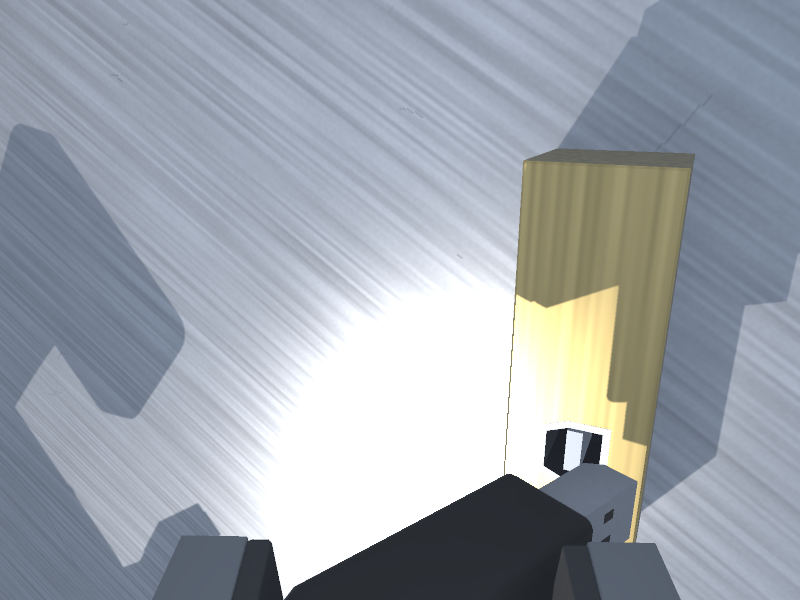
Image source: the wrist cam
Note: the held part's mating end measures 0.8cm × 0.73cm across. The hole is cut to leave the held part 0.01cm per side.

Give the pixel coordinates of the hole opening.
(571, 454)
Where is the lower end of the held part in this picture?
(607, 494)
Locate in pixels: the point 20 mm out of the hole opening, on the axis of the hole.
(537, 543)
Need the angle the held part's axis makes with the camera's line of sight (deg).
43
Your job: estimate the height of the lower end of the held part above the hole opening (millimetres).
9
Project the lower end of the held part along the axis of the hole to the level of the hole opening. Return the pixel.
(617, 457)
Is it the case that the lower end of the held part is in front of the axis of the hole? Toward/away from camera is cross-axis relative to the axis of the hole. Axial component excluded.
yes
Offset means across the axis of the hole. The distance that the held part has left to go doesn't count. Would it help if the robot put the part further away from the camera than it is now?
Yes
